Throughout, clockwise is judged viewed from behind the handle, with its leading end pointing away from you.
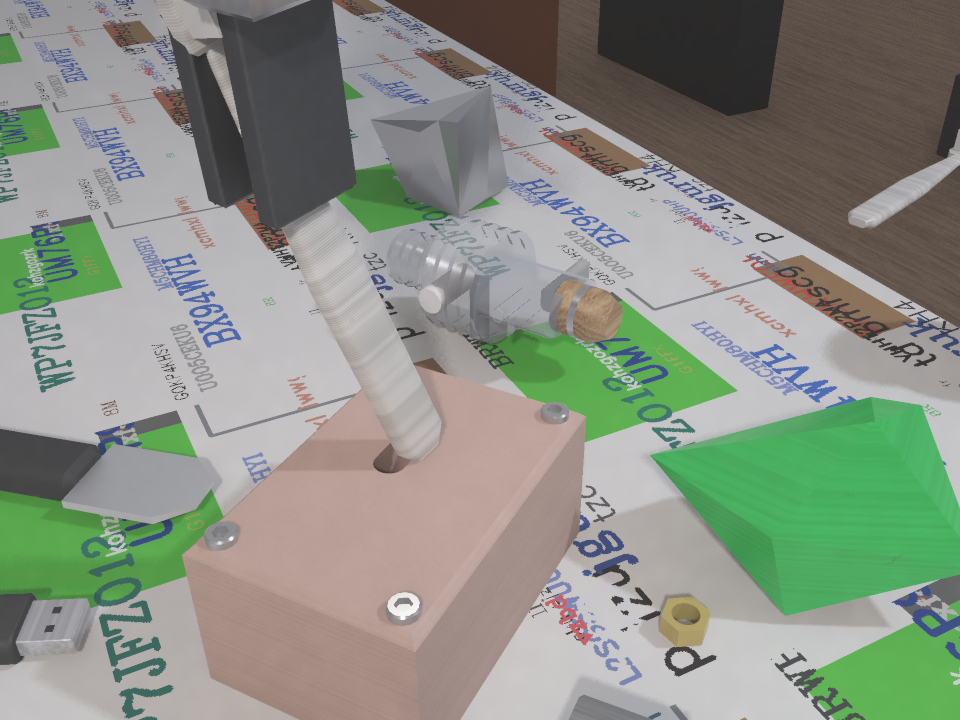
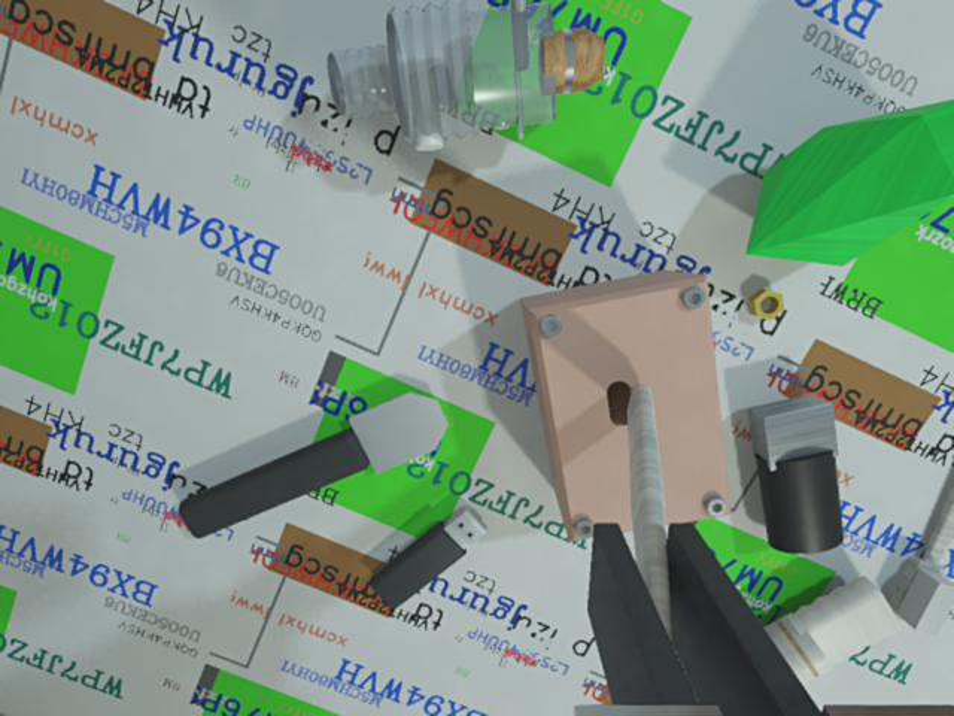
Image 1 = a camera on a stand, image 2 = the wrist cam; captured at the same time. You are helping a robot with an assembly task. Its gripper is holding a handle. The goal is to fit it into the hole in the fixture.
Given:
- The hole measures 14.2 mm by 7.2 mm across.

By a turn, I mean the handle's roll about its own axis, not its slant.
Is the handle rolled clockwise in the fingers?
Yes
